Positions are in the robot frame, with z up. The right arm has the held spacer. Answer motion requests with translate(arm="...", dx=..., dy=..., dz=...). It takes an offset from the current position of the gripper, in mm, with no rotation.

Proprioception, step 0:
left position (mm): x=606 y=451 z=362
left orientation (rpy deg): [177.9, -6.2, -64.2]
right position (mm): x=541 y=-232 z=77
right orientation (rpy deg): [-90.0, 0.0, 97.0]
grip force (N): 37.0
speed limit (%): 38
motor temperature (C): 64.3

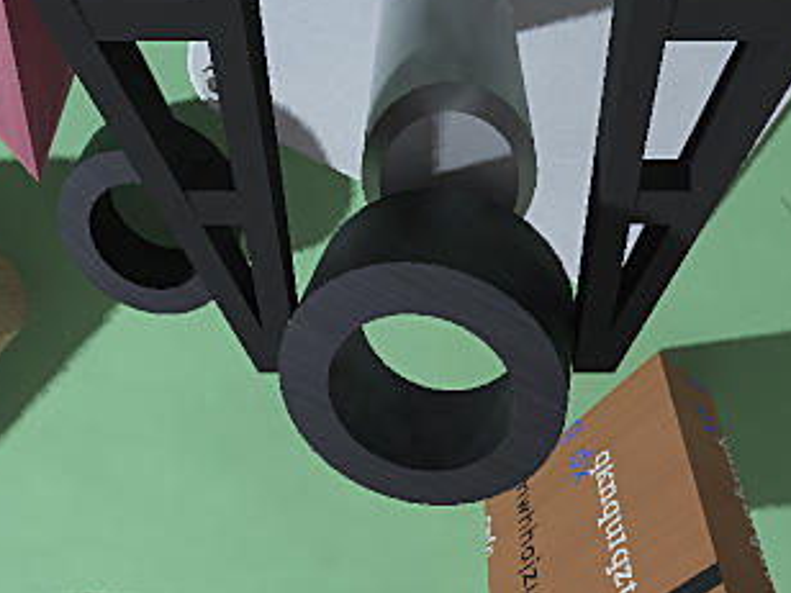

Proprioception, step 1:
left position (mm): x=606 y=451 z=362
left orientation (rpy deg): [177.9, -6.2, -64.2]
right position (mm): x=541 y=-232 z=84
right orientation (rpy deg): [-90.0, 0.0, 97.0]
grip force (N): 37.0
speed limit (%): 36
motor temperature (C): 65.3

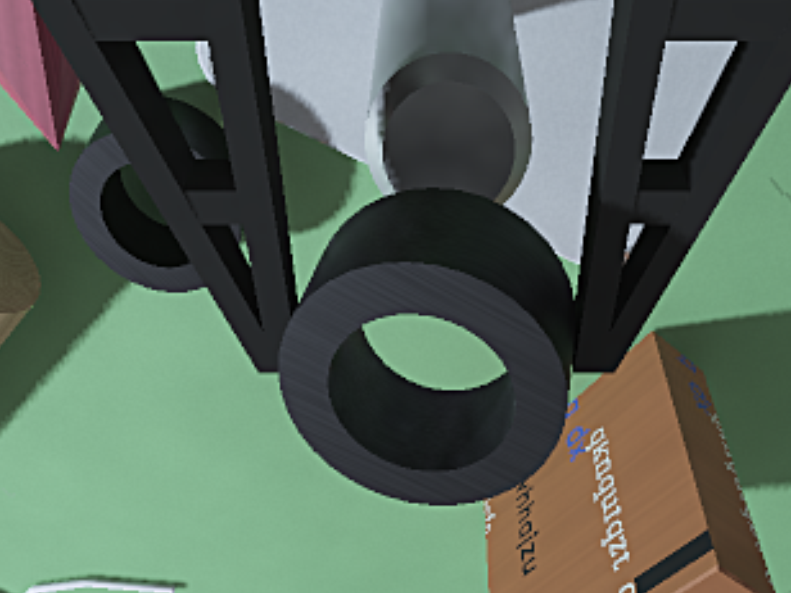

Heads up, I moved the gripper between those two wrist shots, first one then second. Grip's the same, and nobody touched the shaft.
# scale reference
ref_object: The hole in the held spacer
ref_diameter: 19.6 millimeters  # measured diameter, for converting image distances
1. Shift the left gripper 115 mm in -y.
translate(arm="left", dx=0, dy=-115, dz=0)
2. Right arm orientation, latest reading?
[-90.0, 0.0, 97.0]
